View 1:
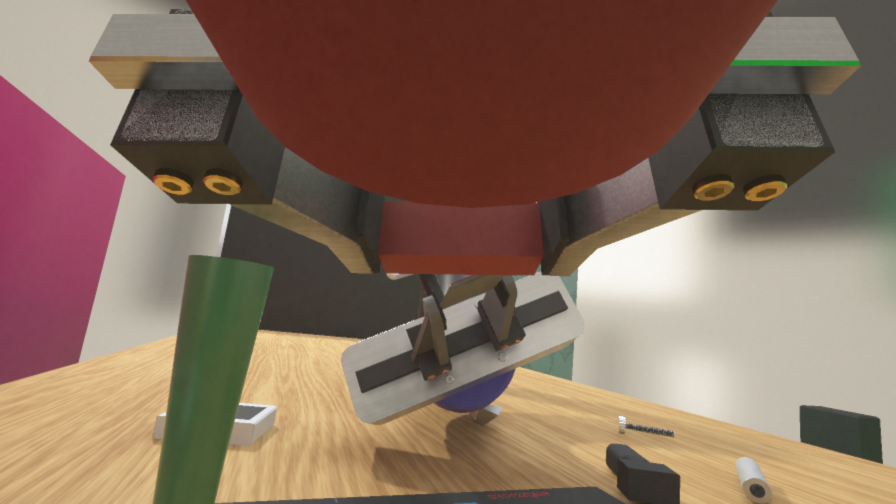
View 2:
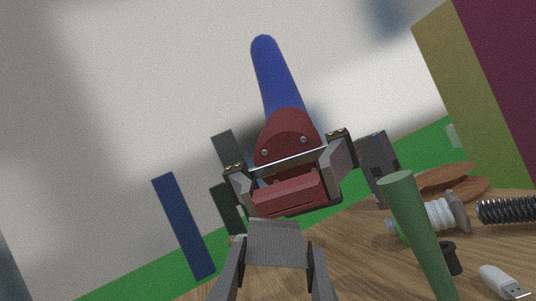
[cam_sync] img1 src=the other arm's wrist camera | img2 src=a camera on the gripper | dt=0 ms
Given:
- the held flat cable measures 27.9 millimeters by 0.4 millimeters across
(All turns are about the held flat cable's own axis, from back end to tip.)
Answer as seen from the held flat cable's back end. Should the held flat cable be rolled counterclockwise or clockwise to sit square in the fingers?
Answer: counterclockwise
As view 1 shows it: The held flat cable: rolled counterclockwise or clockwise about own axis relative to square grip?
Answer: counterclockwise
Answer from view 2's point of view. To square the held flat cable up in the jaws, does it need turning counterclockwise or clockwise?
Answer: counterclockwise
